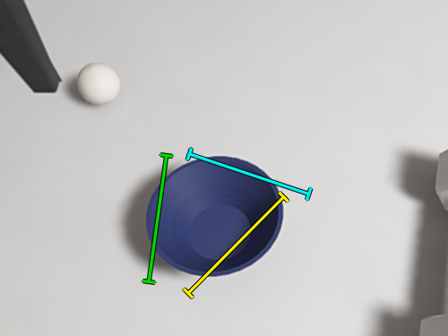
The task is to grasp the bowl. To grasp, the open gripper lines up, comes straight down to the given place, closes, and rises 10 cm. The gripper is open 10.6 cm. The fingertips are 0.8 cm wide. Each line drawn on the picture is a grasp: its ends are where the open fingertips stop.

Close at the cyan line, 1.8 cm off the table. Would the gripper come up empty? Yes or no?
Yes
